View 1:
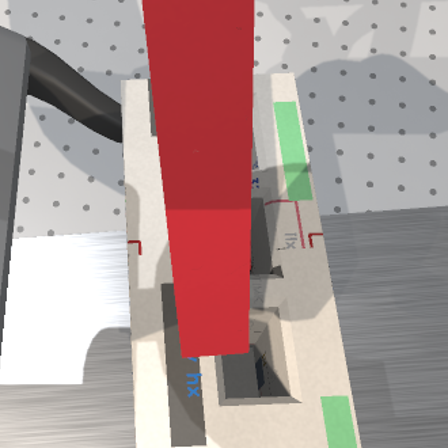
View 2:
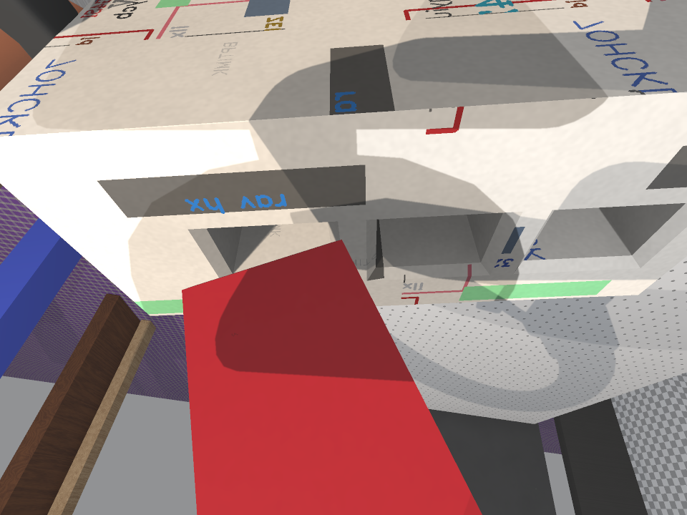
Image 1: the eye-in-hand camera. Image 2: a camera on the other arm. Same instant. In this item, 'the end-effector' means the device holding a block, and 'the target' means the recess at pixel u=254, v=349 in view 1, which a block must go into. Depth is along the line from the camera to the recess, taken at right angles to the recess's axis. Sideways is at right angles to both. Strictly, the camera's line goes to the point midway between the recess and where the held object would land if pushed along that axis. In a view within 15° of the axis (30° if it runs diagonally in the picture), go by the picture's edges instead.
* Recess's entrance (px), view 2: [274, 258]
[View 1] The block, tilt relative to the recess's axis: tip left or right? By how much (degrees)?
14° right
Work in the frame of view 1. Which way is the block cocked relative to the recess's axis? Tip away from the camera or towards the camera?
Towards
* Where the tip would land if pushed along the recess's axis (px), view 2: [283, 216]
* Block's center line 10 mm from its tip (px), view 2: [301, 377]
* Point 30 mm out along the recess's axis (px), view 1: [288, 295]
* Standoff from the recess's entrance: 10.3 mm
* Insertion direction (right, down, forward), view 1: [0.02, 0.43, 0.90]
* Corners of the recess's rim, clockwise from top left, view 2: [203, 236], [327, 229], [334, 277], [231, 282]
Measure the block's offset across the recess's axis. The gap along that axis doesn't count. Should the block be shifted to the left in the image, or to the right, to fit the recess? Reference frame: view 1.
It should be shifted to the right.
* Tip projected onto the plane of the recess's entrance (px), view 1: [204, 334]
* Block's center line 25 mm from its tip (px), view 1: [204, 212]
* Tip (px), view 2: [275, 290]
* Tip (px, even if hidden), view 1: [210, 318]
